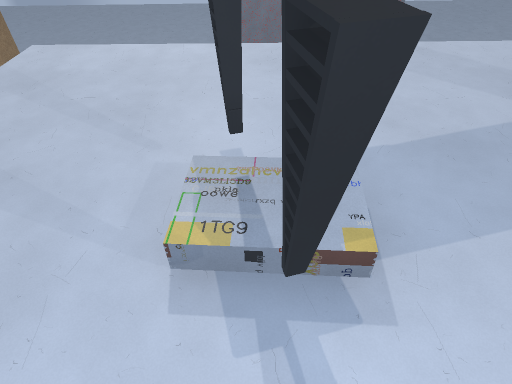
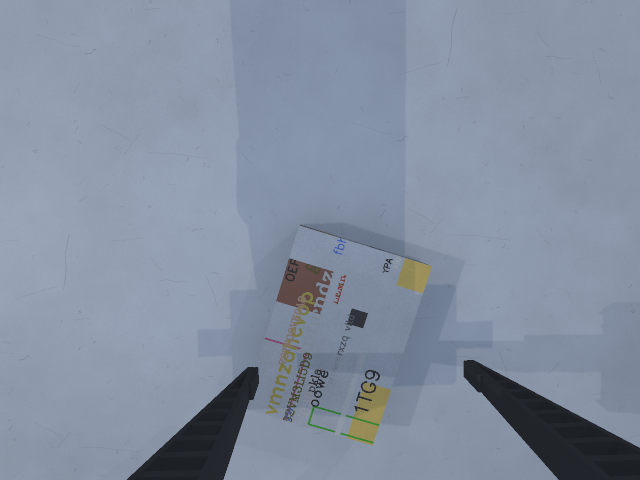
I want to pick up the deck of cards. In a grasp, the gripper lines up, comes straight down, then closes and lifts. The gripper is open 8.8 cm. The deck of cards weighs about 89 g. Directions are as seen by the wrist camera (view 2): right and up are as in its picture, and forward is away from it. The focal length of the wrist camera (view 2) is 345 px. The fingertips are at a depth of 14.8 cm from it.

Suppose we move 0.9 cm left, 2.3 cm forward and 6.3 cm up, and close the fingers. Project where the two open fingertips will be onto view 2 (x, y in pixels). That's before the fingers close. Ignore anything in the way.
(248, 230) and (426, 225)

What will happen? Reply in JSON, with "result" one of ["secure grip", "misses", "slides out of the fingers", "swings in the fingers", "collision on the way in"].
{"result": "slides out of the fingers"}
